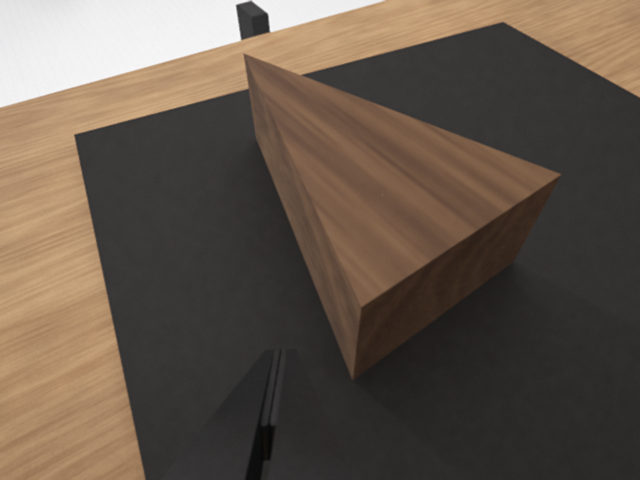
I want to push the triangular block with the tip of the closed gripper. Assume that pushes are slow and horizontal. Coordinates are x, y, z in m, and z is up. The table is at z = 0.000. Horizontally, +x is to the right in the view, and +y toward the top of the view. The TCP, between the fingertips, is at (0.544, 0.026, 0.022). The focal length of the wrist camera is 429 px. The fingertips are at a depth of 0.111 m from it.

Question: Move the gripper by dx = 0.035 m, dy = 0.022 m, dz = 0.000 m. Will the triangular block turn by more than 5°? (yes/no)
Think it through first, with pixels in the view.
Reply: The push goes from (282, 361) to (407, 289).
In the view, it goes mostly right.
The center of mass is at (367, 201).
The push's line passes below the center of mass.
Pushing right, below the center of mass, turns it counterclockwise.
Answer: yes
